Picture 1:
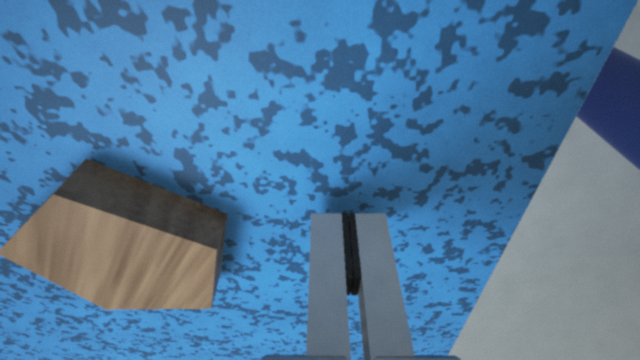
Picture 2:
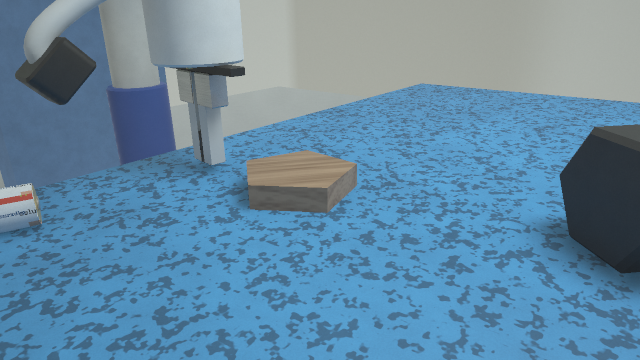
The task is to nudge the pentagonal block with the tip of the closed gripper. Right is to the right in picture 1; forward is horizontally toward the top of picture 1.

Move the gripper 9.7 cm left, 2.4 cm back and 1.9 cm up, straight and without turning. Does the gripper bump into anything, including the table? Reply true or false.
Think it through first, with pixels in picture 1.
Path of the gripper's tip: (347, 222) to (98, 298)
Height above the table: 0.7 cm to 2.6 cm
After 3.7 cm, a finger hits the pentagonal block at (217, 244).
Answer: true
